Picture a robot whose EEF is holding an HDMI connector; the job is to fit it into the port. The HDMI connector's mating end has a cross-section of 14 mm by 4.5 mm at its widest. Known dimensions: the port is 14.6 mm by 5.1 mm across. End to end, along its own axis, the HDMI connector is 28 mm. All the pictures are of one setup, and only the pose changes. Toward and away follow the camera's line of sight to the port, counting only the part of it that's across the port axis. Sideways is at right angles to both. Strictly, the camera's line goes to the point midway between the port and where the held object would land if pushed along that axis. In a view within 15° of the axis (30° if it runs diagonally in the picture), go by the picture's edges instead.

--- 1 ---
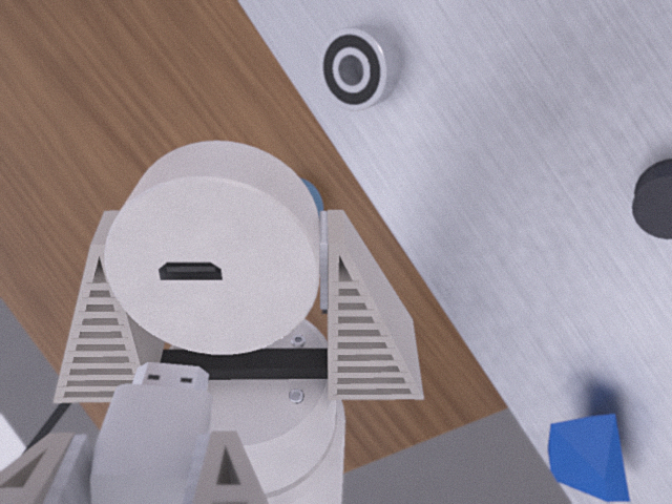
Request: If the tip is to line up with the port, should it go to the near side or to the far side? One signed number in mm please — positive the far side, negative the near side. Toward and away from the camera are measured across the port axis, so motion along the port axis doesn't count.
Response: -6.3

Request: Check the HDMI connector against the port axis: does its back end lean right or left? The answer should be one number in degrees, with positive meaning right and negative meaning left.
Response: 2
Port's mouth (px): (190, 271)
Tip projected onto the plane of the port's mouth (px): (197, 296)
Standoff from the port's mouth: 26.0 mm

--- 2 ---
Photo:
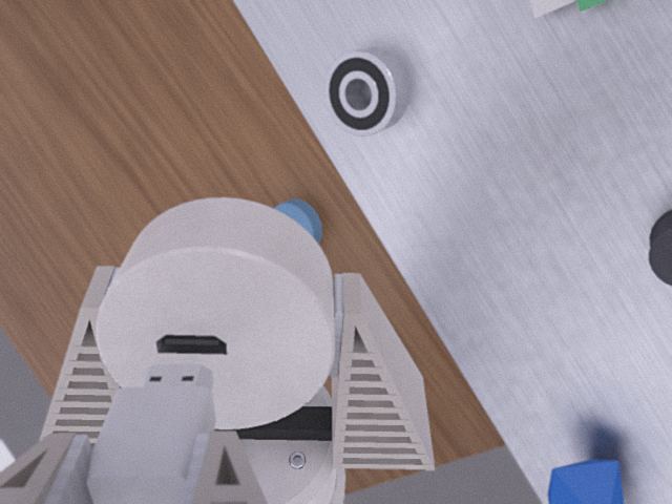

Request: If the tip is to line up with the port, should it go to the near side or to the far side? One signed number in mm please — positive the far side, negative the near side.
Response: -2.0

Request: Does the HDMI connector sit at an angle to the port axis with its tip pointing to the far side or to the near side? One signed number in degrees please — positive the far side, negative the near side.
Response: 0

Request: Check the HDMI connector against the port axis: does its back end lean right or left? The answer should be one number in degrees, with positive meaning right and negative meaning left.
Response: 0
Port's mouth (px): (191, 344)
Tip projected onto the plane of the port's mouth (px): (184, 350)
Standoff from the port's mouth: 6.5 mm

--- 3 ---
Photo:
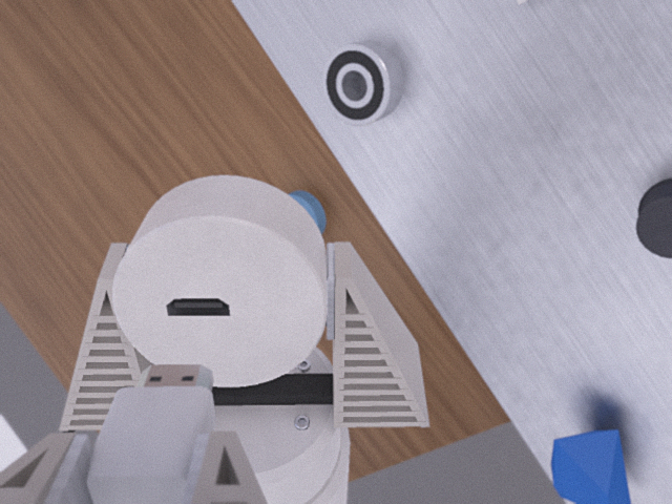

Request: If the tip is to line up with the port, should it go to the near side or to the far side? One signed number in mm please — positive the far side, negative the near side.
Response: 0.0

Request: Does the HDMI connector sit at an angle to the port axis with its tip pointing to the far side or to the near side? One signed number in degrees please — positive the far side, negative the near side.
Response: 0

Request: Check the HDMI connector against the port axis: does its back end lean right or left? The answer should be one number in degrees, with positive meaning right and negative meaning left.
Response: 0
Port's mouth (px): (197, 307)
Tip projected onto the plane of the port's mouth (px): (197, 307)
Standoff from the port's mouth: 21.5 mm

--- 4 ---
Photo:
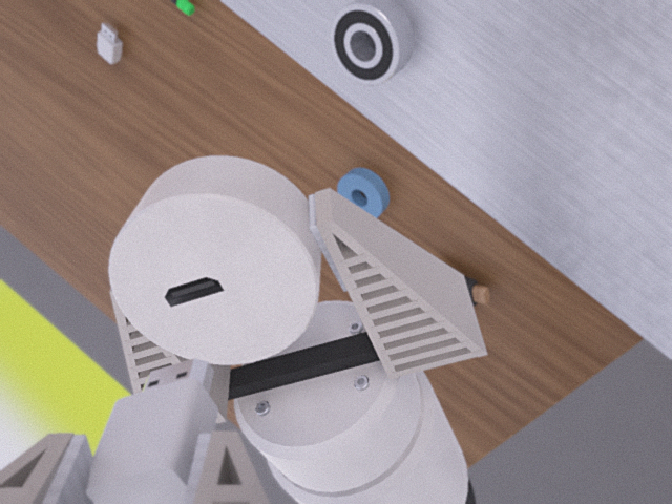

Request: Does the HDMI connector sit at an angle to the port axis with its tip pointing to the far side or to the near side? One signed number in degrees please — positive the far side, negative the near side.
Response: 1

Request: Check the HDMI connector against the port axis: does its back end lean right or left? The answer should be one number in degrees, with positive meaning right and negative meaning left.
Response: 2
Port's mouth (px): (192, 291)
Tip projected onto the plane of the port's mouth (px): (205, 294)
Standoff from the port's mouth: 26.4 mm

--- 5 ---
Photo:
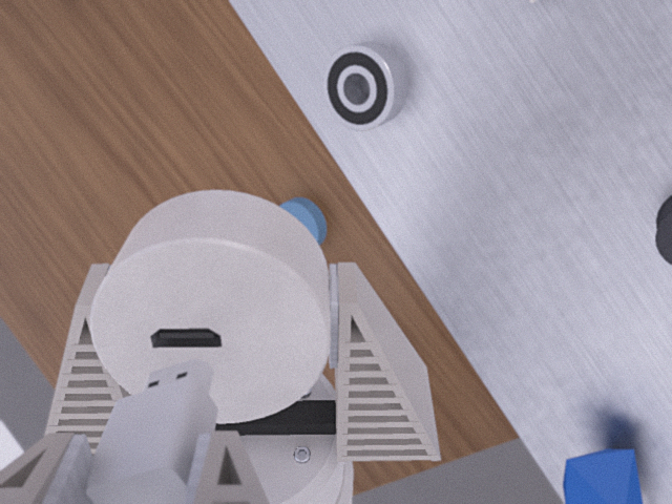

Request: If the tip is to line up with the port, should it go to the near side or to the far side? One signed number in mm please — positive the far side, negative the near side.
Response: -3.3

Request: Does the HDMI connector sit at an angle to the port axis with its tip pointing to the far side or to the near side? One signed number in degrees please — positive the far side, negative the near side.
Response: 0

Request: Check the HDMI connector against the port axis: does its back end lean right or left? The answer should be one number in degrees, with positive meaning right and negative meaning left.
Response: 0
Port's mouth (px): (185, 338)
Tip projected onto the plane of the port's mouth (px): (184, 350)
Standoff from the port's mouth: 6.8 mm

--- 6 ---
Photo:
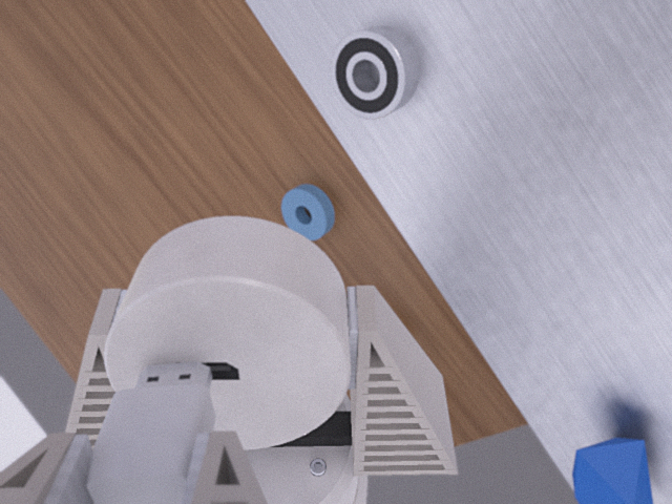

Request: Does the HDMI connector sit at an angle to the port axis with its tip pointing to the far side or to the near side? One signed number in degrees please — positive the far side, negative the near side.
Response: 3

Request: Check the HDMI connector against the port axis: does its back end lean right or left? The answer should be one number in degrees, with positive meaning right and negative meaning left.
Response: 0
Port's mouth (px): (202, 371)
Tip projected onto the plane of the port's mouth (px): (176, 368)
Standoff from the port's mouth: 0.8 mm
